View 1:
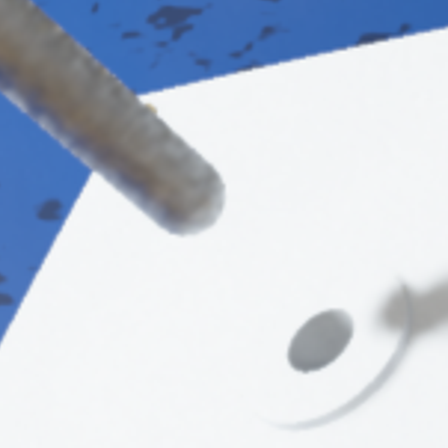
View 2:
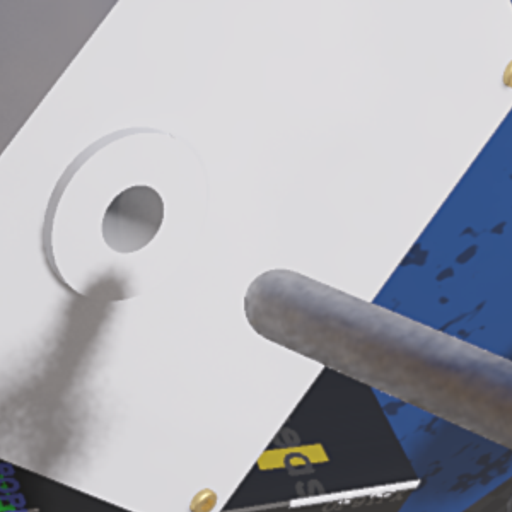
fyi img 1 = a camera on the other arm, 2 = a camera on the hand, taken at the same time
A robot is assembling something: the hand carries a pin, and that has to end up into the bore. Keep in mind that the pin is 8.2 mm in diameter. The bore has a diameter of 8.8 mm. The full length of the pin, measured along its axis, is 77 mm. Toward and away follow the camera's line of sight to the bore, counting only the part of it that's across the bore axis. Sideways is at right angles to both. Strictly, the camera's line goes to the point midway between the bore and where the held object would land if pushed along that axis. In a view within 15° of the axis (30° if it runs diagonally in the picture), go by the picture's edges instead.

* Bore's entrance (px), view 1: (320, 340)
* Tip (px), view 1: (212, 219)
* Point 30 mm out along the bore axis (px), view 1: (157, 160)
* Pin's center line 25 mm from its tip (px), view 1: (33, 62)
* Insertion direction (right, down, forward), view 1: [0.51, 0.56, 0.66]
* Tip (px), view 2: (254, 294)
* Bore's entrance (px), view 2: (133, 219)
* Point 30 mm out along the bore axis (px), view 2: (309, 337)
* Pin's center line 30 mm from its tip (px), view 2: (472, 388)
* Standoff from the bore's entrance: 2.02 cm
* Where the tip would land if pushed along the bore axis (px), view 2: (140, 217)
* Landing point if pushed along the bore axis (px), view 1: (317, 335)
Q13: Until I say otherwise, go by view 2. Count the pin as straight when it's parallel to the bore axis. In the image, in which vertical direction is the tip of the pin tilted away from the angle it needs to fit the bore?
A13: Down
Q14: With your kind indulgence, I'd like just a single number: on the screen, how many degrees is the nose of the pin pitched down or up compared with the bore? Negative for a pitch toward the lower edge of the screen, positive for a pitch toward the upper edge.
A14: -8°
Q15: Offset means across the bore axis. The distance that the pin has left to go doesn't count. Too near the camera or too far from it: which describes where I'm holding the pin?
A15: Too far from it.
